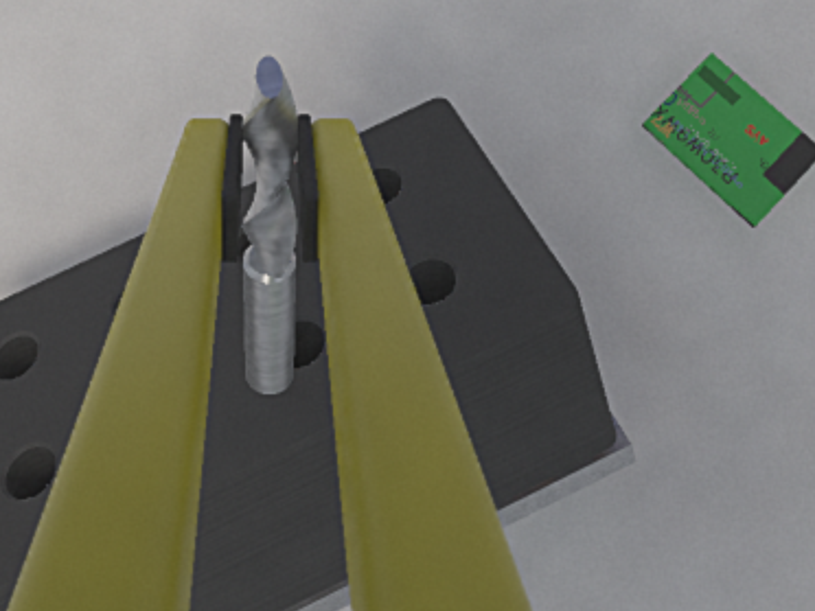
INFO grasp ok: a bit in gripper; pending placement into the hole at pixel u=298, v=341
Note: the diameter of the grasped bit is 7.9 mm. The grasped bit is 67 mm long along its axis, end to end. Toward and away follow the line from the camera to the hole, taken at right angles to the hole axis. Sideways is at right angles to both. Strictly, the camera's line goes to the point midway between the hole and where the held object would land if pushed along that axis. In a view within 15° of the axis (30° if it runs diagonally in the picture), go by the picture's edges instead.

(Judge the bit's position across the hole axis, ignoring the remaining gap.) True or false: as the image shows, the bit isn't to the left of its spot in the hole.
False
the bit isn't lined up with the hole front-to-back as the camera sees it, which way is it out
forward, toward the camera
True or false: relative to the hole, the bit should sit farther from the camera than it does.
True
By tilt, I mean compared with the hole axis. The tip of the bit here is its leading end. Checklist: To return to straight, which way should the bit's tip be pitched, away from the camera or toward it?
The tip should be pitched 9° toward the camera.
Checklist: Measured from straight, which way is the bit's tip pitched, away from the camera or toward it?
The tip is pitched 9° away from the camera.
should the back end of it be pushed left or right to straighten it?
left
